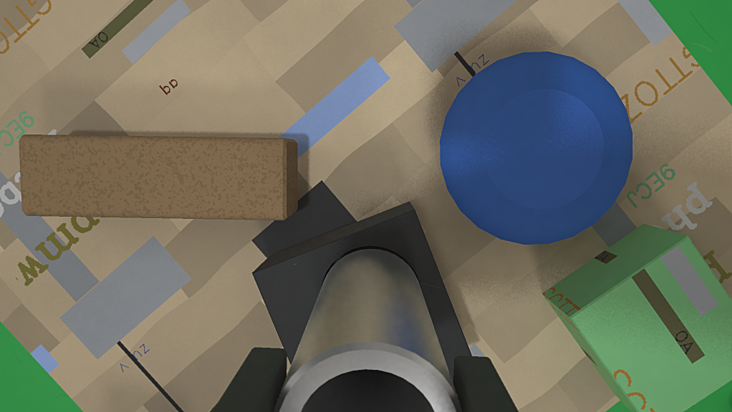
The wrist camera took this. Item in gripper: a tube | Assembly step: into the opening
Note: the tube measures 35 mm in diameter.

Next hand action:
It's lined up and straight, so push it straight in.
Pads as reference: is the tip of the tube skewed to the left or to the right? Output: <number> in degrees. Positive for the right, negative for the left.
0
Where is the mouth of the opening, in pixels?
(370, 295)
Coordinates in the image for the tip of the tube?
(371, 298)
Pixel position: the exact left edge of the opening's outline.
(320, 295)
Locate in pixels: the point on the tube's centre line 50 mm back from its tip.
(369, 349)
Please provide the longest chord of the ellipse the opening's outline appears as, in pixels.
101 px
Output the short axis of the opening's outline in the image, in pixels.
98 px
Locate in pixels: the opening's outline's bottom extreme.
(370, 344)
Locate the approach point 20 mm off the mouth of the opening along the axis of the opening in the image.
(370, 312)
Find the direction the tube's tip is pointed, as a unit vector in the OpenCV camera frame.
[0.02, -0.10, 1.00]
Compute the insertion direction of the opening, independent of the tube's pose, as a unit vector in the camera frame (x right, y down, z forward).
[0.02, -0.10, 0.99]
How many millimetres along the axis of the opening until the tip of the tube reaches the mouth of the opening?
Can't tell exactly from nearly end-on: probably 0 to 20 mm. A side view would help.
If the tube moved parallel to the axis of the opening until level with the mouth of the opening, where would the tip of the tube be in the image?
(371, 295)
